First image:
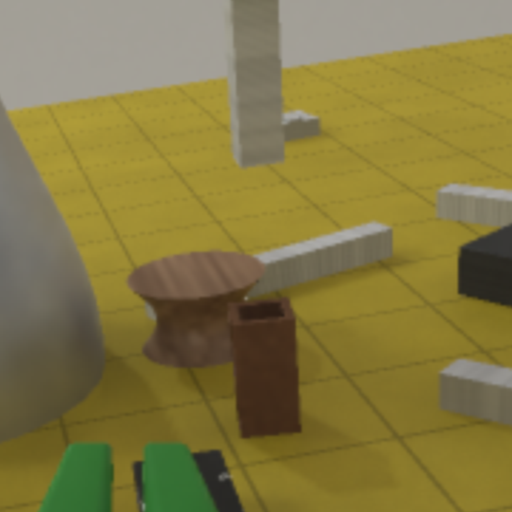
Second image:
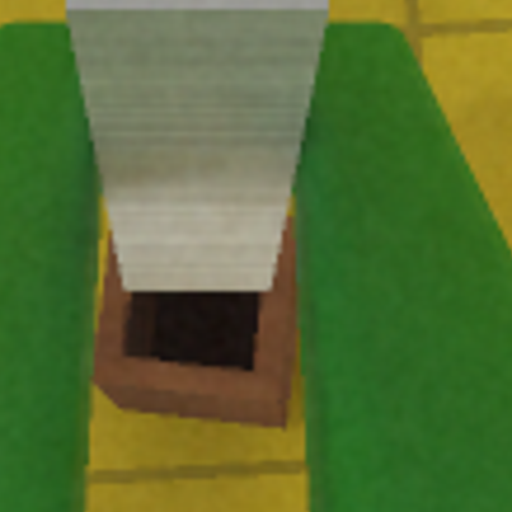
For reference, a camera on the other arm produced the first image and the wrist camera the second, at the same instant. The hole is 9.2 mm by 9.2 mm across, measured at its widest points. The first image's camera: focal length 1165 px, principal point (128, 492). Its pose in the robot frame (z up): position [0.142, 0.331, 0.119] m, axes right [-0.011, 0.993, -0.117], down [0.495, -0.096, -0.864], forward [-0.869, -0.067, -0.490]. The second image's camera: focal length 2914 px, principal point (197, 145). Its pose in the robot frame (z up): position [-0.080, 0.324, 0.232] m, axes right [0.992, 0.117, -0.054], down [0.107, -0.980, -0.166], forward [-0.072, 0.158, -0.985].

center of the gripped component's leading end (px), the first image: (258, 159)
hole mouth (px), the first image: (261, 310)
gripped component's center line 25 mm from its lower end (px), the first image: (251, 27)
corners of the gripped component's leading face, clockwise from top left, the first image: (232, 155), (275, 149), (284, 162), (241, 168)
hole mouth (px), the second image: (195, 298)
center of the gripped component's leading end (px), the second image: (197, 217)
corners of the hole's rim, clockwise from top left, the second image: (138, 227), (267, 241), (252, 370), (123, 356)
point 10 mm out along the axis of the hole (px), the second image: (187, 282)
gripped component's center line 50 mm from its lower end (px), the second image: (197, 50)
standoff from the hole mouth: 33 mm
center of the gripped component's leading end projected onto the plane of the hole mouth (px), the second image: (222, 283)
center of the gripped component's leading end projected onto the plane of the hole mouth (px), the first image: (268, 313)

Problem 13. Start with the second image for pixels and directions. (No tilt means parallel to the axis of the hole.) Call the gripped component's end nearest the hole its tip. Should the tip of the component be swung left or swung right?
It should be swung right.

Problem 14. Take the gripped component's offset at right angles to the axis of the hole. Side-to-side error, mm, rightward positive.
2 mm

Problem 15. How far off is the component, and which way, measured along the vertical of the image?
1 mm toward the top

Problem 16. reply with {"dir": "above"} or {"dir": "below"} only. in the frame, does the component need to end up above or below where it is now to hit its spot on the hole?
{"dir": "below"}

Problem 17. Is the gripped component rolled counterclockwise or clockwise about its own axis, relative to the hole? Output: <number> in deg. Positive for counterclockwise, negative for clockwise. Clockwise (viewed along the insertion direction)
7
